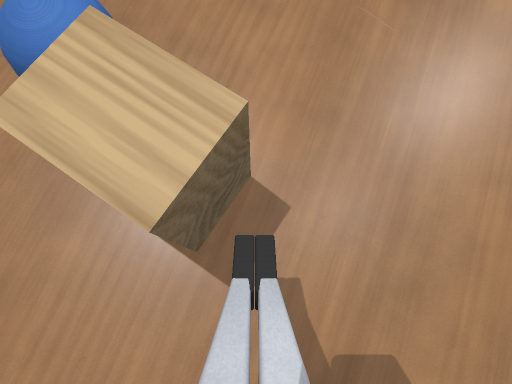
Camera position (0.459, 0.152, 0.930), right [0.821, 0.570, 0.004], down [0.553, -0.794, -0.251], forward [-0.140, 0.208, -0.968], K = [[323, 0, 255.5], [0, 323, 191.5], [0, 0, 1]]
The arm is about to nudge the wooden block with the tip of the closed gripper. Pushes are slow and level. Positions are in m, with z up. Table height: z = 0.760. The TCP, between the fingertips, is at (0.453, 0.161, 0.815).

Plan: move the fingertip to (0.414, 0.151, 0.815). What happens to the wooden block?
It slides, and turns clockwise by about 20° (seen from above).

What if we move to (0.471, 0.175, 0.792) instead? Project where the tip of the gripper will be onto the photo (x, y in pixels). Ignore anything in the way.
(308, 245)

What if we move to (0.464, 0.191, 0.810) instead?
(322, 196)

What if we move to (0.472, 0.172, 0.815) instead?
(316, 249)

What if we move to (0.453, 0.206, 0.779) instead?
(308, 173)
